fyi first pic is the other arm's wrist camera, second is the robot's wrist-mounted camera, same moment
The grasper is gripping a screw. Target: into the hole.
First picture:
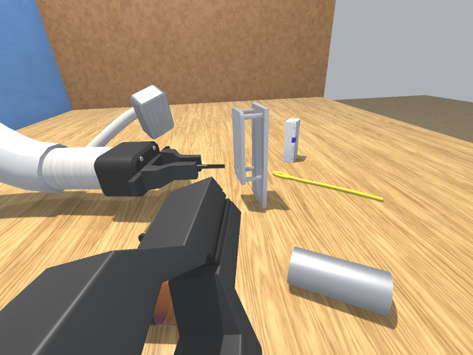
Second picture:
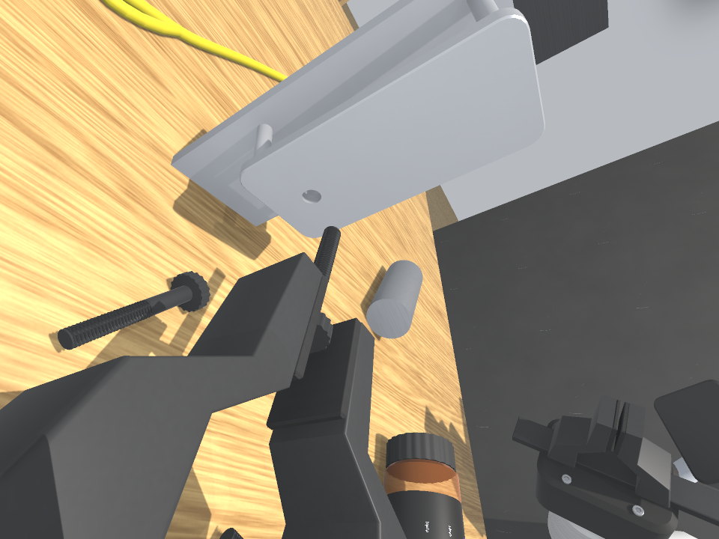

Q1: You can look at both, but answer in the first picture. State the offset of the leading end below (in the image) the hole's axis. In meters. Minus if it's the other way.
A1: -0.0046

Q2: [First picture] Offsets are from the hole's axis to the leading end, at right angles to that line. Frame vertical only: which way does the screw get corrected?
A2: Toward the bottom

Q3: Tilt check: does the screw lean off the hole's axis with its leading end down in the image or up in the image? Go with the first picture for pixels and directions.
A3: Down

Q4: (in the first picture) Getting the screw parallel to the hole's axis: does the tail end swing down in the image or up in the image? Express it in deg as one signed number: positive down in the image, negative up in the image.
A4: 7

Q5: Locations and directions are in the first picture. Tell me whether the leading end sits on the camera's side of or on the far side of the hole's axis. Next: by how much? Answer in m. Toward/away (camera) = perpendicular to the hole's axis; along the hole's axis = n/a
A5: Camera's side, 0.0042 m

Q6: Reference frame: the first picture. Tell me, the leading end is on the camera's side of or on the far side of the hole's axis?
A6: Camera's side

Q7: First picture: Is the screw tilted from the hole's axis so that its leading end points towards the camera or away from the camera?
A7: Towards

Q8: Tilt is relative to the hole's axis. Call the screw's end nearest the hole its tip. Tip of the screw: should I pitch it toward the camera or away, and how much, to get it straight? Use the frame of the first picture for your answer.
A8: Away, 18°
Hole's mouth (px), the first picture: (237, 168)
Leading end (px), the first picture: (224, 166)
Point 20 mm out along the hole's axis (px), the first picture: (220, 170)
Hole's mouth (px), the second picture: (311, 196)
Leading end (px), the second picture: (332, 232)
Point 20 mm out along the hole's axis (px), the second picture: (311, 249)
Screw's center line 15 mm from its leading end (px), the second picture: (322, 267)
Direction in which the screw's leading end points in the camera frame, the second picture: [0.12, -0.67, 0.74]
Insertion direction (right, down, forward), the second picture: [-0.07, -0.85, 0.53]
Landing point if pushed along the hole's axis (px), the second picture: (331, 192)
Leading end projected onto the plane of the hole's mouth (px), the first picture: (238, 164)

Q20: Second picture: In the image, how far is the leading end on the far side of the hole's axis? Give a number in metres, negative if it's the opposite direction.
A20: -0.0018

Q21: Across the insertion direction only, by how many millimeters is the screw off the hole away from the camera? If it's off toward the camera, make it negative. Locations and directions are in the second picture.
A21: -1.8 mm
